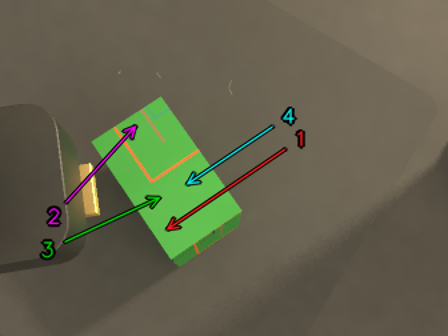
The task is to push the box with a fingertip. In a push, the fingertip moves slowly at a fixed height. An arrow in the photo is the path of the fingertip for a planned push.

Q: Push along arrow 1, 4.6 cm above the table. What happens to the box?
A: It slides, and turns clockwise by about 55° (seen from above).
